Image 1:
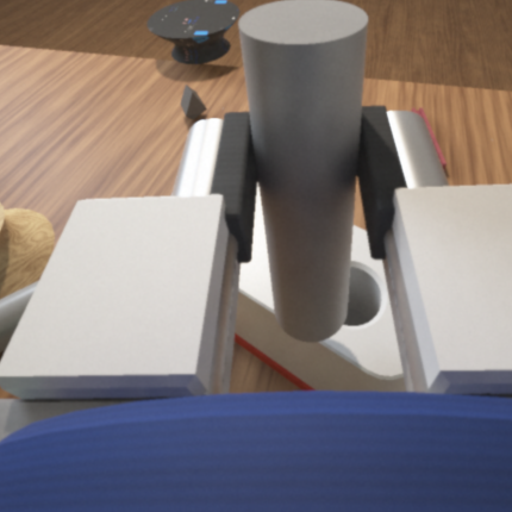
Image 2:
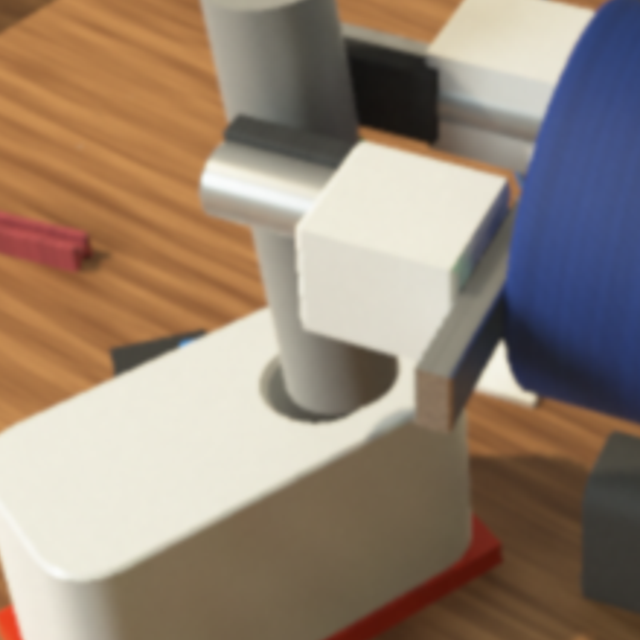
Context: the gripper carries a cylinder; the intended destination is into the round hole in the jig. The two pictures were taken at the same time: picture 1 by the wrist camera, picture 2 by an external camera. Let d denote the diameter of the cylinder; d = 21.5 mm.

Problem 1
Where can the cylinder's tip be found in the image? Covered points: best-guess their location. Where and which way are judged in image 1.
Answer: x=310, y=305
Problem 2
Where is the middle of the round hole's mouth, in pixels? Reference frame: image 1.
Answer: x=350, y=292
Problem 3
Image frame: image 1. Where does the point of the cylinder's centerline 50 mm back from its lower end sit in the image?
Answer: x=307, y=178
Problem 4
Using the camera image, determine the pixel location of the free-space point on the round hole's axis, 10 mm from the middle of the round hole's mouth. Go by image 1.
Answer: x=351, y=277
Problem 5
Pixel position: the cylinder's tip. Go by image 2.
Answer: x=343, y=375
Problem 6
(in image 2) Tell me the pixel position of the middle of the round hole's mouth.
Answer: x=320, y=380
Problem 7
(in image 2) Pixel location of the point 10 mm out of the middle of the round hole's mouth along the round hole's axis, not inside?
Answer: x=316, y=343
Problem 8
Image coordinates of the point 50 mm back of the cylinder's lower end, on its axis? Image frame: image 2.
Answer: x=300, y=158
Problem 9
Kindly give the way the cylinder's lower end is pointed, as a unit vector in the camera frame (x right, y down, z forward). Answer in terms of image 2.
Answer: [0.08, 0.81, 0.58]
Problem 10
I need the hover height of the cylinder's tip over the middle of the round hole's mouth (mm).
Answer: 18 mm
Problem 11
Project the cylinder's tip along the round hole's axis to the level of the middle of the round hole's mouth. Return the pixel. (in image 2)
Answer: x=350, y=442
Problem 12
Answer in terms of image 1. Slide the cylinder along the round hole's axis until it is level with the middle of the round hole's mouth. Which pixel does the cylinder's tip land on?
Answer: x=311, y=331
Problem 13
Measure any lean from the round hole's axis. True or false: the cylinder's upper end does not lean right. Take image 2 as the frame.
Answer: true
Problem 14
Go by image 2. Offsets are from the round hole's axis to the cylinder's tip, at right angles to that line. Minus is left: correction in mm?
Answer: -4 mm
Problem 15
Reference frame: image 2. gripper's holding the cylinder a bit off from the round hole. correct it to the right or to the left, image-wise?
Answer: to the left
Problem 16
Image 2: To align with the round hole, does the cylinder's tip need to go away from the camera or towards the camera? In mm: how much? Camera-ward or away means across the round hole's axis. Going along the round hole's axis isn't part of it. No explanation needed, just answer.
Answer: away, 19 mm
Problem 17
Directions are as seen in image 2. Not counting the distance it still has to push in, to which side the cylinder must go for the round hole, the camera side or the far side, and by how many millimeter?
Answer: To the far side, 19 mm.
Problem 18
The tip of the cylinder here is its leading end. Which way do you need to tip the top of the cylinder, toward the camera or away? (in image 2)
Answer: toward
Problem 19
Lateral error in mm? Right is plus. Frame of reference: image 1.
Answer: -12 mm
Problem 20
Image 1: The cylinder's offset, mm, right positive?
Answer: -12 mm
